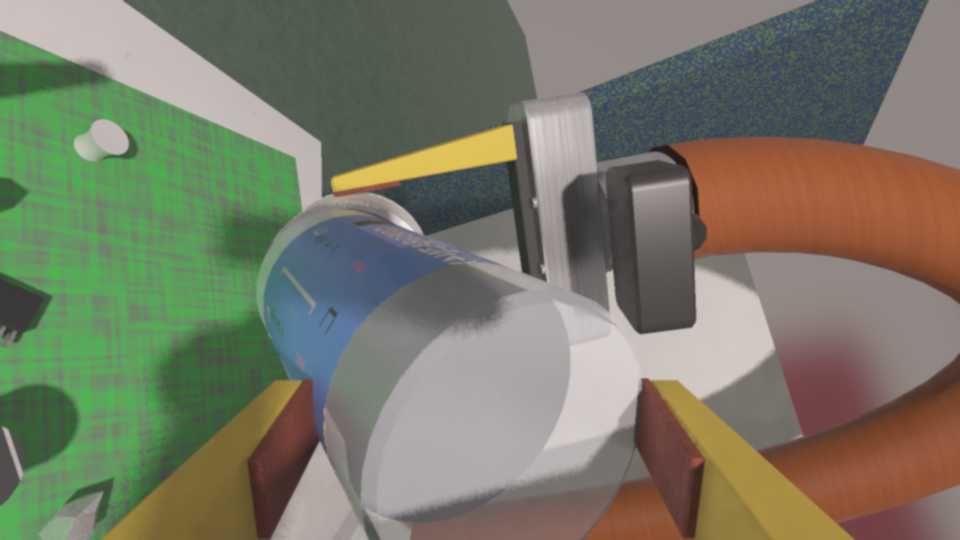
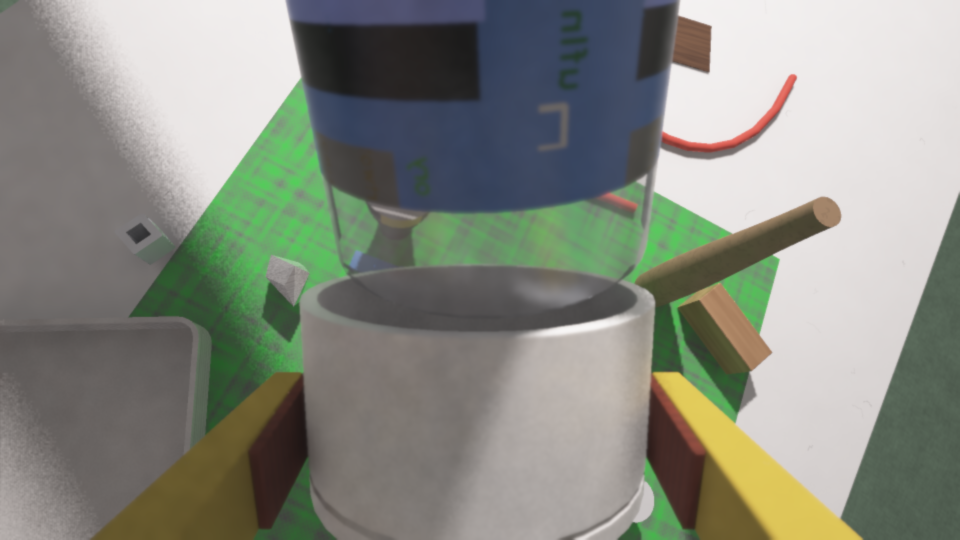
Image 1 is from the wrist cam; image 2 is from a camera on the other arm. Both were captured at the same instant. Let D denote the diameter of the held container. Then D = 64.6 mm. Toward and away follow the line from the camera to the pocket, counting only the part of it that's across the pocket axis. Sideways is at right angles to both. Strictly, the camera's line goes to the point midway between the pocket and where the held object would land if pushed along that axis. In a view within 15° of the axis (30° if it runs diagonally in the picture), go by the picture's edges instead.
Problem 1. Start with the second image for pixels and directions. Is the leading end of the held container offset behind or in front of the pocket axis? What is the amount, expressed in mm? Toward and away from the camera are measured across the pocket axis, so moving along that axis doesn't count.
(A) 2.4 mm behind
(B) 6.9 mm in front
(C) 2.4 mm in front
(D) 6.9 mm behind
A

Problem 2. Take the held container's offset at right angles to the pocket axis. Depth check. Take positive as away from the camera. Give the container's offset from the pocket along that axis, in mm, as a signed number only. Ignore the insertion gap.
+2.4

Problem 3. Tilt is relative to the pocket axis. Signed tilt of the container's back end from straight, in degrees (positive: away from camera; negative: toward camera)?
-21.0°

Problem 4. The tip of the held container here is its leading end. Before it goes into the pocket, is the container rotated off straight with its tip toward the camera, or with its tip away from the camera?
It's rotated with its tip away from the camera.

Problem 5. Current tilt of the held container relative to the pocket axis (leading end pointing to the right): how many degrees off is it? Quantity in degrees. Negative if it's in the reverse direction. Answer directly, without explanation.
2.4

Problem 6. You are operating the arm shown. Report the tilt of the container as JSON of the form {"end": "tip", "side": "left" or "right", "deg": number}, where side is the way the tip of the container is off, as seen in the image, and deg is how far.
{"end": "tip", "side": "right", "deg": 2.4}
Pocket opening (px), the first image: [350, 285]
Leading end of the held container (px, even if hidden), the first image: [340, 287]
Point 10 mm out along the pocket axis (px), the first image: [348, 292]
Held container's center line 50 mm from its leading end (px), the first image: [381, 323]
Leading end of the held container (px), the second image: [490, 237]
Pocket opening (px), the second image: [477, 289]
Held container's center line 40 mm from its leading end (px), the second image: [483, 36]
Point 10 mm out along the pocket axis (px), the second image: [477, 243]
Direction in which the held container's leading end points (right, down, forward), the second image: [0.04, 0.86, 0.51]
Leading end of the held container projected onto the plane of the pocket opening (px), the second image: [490, 287]
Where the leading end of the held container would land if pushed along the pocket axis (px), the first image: [343, 280]

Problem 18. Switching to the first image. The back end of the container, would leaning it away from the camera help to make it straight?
Yes

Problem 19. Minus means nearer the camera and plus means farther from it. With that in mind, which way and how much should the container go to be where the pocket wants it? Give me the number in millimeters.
+1.3 mm
